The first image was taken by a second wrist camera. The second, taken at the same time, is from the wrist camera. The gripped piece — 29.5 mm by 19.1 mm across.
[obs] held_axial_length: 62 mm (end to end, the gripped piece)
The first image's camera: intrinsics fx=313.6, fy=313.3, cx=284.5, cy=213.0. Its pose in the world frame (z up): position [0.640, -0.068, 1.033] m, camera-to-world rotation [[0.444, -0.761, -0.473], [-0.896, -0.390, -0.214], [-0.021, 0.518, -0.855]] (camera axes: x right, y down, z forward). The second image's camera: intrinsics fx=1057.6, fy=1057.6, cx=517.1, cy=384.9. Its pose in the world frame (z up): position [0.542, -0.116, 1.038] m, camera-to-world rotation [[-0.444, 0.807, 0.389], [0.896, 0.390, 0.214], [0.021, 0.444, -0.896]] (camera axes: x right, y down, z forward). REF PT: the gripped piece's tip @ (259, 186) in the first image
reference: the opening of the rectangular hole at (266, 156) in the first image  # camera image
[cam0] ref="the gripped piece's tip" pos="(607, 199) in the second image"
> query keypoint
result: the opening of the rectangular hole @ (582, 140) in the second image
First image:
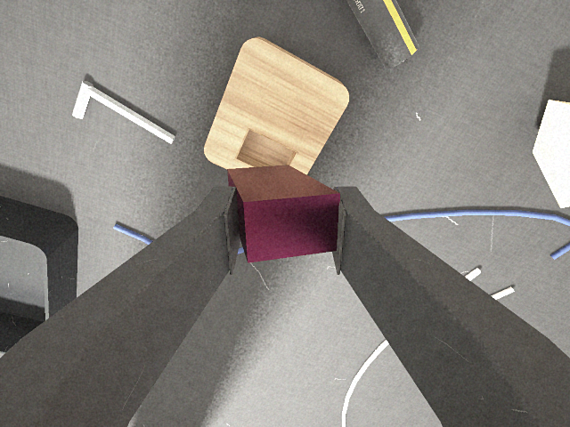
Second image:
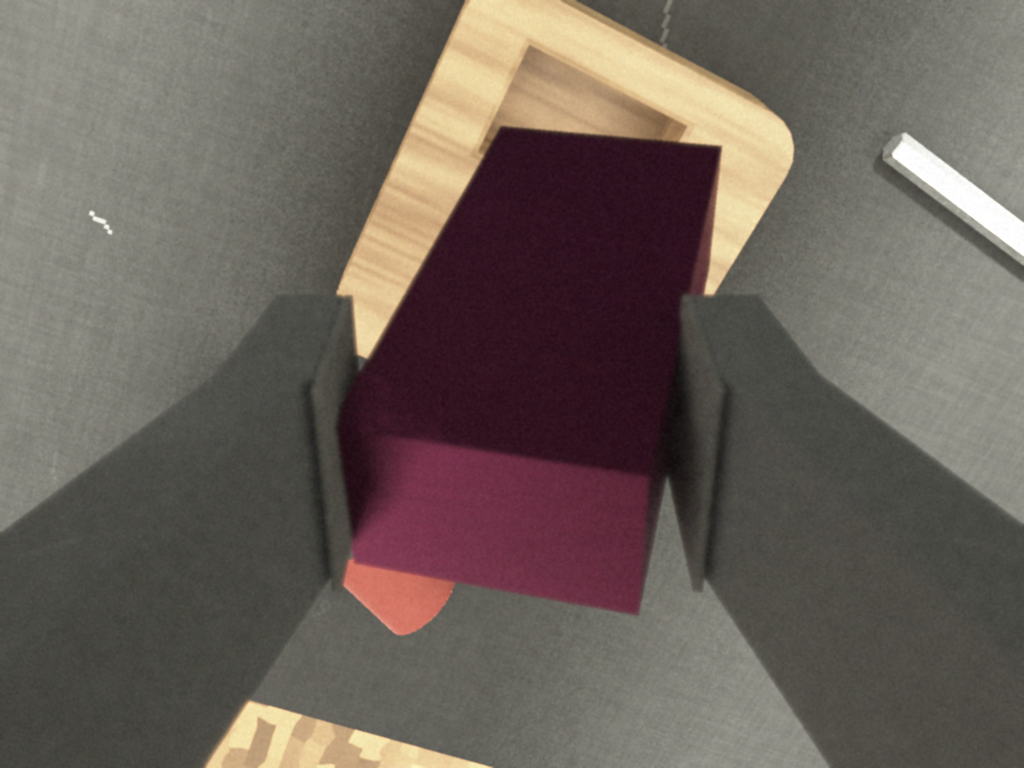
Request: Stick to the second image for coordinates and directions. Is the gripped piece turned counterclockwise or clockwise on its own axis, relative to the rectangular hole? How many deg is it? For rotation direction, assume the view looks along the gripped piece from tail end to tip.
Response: counterclockwise, 26°
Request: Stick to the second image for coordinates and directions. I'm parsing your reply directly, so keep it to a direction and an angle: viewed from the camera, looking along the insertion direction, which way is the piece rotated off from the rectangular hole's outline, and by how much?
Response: counterclockwise 26°
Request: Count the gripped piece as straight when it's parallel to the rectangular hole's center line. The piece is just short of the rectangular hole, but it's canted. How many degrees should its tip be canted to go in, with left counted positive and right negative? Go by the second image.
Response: +15°
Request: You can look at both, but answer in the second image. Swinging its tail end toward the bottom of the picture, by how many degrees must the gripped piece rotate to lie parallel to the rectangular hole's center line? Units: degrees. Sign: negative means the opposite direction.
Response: -14
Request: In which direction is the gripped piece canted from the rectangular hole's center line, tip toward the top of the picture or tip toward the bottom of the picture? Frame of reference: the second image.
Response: up
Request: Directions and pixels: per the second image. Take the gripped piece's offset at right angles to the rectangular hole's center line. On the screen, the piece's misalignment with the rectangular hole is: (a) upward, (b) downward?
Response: (a) upward
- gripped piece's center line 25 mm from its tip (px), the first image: (269, 198)
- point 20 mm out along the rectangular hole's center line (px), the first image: (263, 169)
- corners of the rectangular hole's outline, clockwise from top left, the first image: (249, 129), (296, 153), (281, 180), (235, 159)
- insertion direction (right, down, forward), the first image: [0.02, -0.52, 0.85]
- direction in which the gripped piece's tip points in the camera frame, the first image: [-0.25, -0.29, 0.93]
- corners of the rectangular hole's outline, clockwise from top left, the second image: (529, 45), (688, 127), (631, 228), (477, 153)
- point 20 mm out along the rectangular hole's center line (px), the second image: (592, 171)
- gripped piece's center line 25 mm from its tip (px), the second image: (569, 303)
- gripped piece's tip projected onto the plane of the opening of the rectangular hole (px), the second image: (585, 135)
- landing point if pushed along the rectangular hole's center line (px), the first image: (265, 157)
